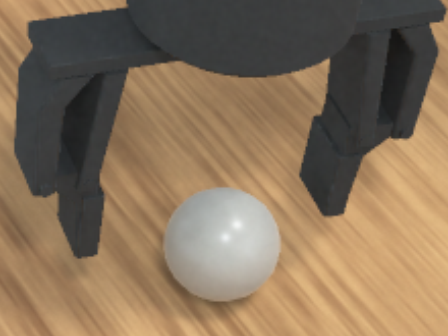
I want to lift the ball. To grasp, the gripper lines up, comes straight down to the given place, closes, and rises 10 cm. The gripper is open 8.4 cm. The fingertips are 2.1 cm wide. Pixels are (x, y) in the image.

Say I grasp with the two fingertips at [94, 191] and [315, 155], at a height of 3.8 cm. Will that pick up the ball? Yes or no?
No
